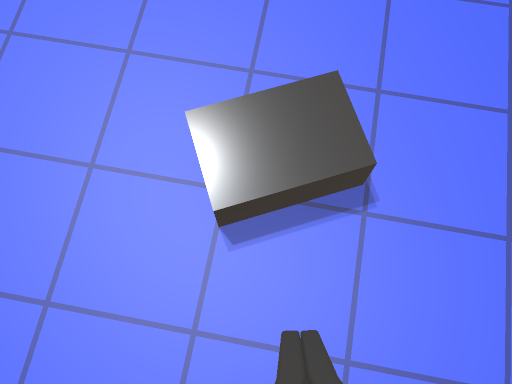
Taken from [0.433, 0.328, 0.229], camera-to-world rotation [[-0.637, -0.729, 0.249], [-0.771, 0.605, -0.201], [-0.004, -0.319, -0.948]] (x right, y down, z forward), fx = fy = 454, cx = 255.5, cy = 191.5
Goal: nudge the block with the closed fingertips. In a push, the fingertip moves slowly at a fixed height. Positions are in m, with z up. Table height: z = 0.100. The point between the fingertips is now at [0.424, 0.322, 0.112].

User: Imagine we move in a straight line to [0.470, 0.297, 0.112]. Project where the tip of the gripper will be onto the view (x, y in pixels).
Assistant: [259, 163]

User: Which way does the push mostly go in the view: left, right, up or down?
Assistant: up

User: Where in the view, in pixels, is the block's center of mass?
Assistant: [277, 149]

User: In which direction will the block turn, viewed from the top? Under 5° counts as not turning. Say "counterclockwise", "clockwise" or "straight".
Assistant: clockwise
